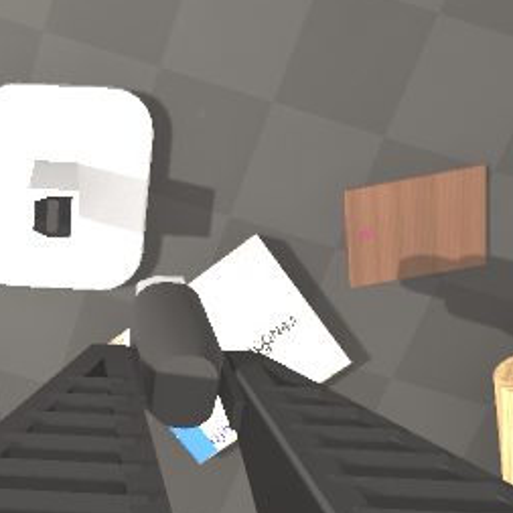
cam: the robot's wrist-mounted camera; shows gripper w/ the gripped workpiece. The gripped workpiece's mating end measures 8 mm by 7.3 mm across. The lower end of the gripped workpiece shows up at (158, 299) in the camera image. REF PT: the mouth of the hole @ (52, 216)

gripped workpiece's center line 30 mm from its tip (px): (178, 368)
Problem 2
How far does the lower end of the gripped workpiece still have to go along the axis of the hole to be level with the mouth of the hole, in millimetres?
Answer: Can't tell exactly when looking along the axis: probably 30 to 50 mm. A look from the side would settle it.
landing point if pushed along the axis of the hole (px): (142, 241)
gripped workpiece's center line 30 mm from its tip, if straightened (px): (176, 367)
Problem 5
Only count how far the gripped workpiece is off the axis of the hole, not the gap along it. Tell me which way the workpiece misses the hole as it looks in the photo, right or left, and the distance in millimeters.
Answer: Right, 18.2 millimeters
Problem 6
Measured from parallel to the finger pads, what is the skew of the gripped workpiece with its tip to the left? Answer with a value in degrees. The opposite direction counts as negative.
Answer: 0.4
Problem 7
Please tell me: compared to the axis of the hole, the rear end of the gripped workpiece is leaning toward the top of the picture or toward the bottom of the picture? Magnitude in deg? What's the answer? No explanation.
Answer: down, 0.5°
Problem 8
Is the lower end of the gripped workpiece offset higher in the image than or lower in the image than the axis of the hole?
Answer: lower
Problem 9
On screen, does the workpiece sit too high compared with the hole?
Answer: No
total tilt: 0.6°
